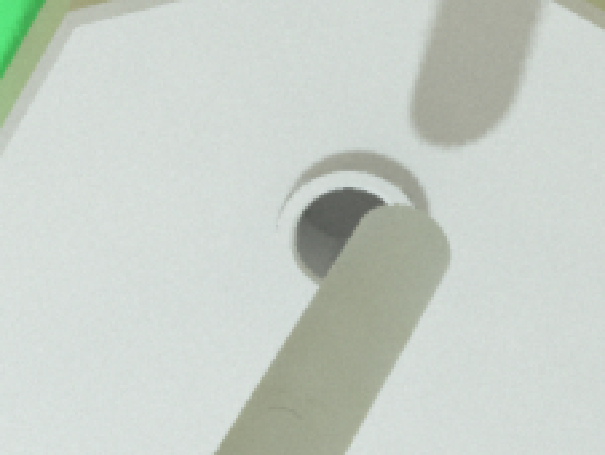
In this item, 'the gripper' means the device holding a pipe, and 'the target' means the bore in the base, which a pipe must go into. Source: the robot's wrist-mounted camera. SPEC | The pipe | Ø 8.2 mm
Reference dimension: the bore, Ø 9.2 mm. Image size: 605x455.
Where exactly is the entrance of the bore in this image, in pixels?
[348, 239]
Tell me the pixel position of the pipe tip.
[402, 247]
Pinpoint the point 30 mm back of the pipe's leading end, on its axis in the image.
[286, 444]
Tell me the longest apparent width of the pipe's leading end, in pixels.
100 px
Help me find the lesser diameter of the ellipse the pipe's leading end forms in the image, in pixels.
82 px
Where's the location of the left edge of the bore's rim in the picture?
[295, 241]
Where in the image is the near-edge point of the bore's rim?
[347, 189]
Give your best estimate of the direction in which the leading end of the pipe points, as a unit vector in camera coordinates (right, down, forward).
[0.36, -0.44, 0.82]
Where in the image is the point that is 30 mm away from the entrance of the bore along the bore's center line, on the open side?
[350, 392]
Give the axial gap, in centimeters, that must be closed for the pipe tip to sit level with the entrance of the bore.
0.82 cm
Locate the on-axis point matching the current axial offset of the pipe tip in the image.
[349, 277]
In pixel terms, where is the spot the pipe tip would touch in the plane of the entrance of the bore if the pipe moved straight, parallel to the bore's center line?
[400, 210]
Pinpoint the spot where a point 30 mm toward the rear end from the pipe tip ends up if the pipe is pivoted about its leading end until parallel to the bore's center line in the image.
[412, 409]
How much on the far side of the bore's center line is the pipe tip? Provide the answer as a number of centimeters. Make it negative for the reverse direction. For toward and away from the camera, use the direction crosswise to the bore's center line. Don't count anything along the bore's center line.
-0.25
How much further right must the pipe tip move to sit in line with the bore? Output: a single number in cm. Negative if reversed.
-0.45
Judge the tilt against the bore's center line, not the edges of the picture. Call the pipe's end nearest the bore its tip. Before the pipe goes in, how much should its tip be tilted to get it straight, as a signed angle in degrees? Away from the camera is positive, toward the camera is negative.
+7°
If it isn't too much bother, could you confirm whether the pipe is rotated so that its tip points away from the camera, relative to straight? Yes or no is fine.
No
